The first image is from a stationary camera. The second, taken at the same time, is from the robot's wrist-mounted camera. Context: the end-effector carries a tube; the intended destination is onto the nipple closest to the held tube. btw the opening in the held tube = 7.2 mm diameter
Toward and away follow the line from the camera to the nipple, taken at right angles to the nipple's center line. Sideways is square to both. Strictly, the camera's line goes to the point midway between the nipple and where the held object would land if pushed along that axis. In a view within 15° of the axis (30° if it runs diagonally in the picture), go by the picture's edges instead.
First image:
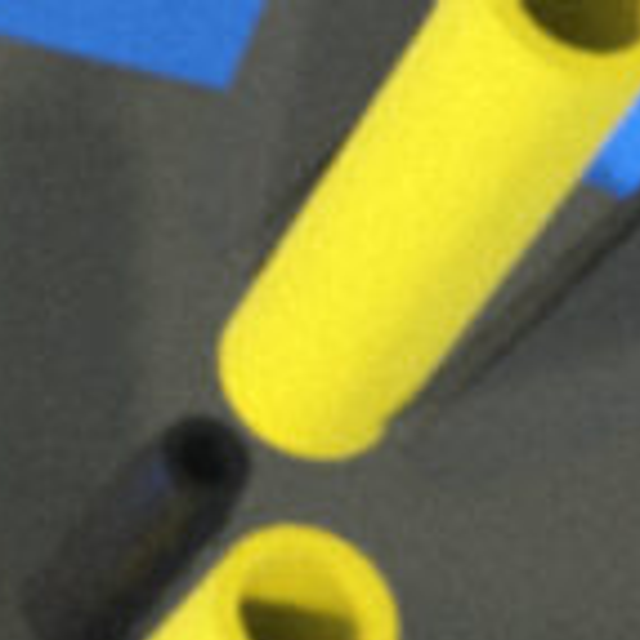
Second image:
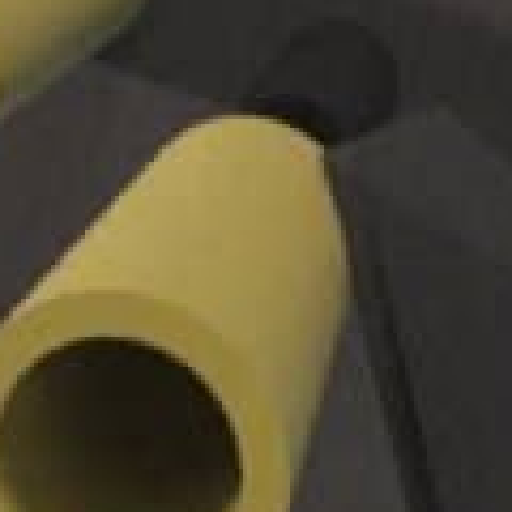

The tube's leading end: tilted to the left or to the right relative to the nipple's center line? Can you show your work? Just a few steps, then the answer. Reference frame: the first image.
Leading end at (309, 375)
30 mm back along its center line: (528, 64)
If it were straight, that would be at (562, 84)
The difference has a component of 38.9 px to the left
At about 21.96 px/mm, that's 38.9 / 21.96 = 1.8 mm
Its tail end leans asin(1.8 / 30) = 3° that way, so its leading end points to the right
Answer: Right
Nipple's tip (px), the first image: (206, 458)
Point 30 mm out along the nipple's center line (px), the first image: (434, 192)
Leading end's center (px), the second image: (247, 229)
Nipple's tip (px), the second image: (291, 151)
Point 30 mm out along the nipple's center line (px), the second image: (185, 313)
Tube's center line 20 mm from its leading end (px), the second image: (189, 333)
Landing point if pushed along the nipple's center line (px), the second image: (280, 178)
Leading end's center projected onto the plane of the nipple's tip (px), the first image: (231, 464)
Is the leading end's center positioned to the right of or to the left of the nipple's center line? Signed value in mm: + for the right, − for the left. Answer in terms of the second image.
-0.5
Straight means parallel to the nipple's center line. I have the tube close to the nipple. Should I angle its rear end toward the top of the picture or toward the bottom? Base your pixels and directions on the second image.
Bottom
